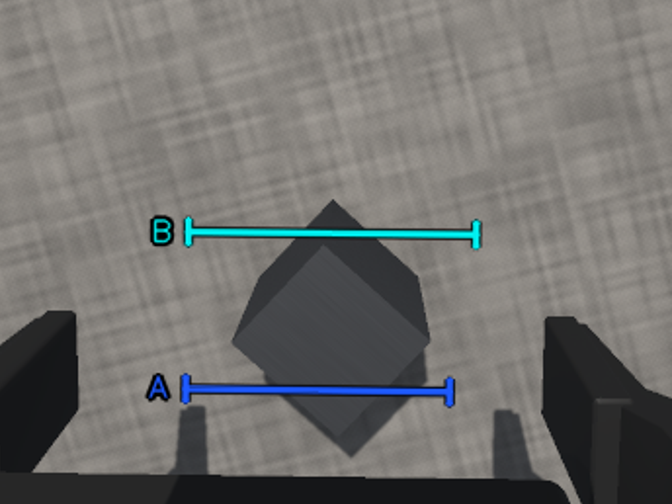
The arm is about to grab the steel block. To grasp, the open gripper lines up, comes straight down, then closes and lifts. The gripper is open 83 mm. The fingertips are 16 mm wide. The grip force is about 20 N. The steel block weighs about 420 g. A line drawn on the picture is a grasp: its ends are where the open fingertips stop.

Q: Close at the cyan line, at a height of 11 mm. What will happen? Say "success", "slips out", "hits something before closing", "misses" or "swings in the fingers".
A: slips out
